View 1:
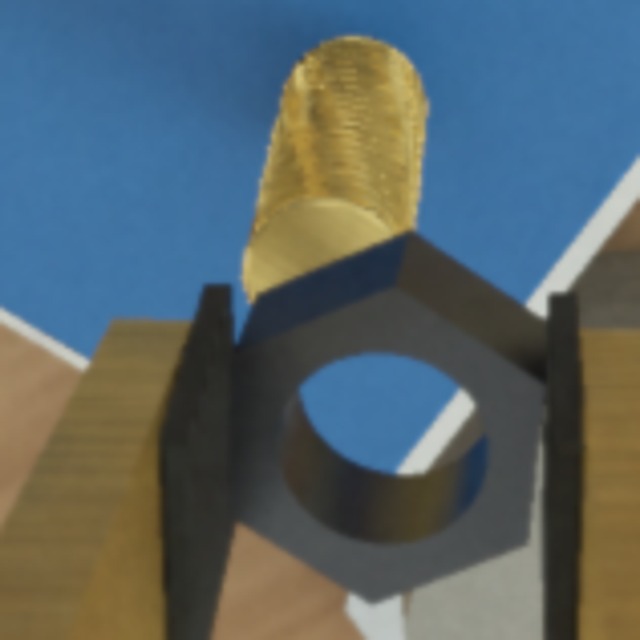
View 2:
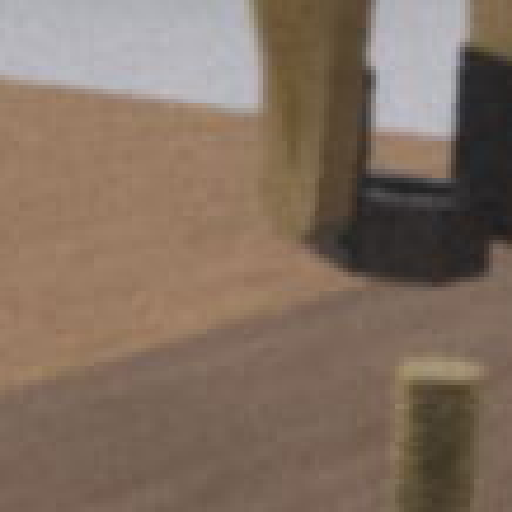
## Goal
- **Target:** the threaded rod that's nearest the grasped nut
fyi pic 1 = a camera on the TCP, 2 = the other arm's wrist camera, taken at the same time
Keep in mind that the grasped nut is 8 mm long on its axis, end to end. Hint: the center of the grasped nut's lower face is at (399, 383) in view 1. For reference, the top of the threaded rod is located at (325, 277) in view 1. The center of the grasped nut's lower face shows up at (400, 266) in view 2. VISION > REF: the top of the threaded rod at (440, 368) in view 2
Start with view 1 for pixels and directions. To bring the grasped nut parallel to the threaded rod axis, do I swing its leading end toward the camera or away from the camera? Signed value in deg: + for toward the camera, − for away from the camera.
1.7

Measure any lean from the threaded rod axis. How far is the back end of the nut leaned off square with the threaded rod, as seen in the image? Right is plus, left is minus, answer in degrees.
-3.4°

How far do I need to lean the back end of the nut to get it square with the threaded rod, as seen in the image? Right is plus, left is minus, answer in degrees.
3.4°

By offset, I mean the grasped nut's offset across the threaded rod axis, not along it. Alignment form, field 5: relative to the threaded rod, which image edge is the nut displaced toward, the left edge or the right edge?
Right edge

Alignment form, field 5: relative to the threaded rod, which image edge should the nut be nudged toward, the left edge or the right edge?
Left edge

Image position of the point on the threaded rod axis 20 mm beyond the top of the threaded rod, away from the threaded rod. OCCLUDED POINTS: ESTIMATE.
(299, 435)

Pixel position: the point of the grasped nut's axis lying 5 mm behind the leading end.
(389, 422)

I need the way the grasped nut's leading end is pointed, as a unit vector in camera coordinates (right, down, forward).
[0.03, -0.41, 0.91]

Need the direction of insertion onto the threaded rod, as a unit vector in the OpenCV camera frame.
[-0.03, -0.44, 0.90]

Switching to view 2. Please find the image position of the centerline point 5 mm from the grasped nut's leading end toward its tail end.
(405, 220)

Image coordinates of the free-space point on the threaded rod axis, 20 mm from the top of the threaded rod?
(451, 182)

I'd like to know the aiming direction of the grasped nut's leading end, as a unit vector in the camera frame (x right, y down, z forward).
[-0.13, 0.98, 0.13]

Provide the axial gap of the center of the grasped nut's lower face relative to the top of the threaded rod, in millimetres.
11.0 mm

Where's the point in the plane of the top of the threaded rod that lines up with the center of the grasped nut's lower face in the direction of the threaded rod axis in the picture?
(394, 368)

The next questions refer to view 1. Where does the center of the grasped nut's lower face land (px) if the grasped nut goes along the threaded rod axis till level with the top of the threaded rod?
(407, 300)
